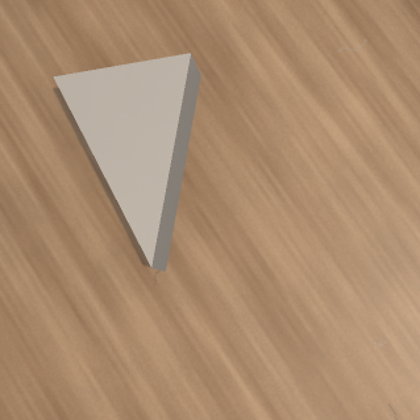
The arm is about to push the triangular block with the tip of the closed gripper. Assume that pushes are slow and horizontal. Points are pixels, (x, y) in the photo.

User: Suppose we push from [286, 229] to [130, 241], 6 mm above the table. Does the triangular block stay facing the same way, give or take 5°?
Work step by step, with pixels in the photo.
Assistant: In the photo, it goes mostly left.
The center of mass is at [139, 138].
The push's line passes below the center of mass.
Pushing left, below the center of mass, turns it clockwise.
Answer: No.
